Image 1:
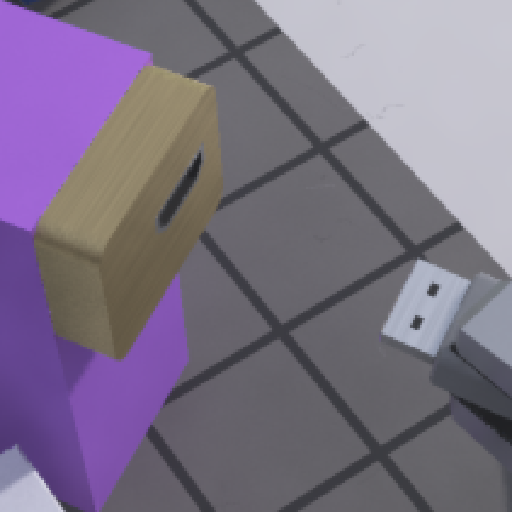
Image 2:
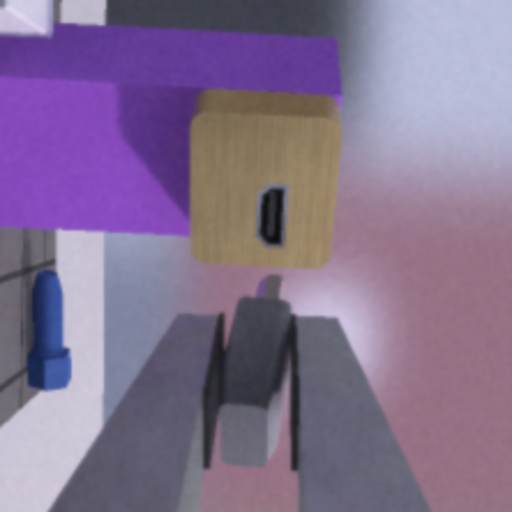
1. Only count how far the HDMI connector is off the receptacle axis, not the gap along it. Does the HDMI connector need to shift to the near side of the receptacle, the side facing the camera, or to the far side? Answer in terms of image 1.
far

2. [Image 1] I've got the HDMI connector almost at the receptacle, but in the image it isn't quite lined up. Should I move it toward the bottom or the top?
top

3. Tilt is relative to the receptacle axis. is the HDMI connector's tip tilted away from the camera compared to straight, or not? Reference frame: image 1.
no

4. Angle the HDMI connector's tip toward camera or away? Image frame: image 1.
away

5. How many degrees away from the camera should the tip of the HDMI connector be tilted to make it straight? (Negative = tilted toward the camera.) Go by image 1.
5°

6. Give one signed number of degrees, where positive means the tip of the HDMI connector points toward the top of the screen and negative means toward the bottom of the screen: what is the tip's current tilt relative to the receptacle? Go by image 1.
3

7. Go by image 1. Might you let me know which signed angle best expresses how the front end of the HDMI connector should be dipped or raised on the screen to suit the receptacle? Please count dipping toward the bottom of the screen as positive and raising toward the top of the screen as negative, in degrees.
+3°
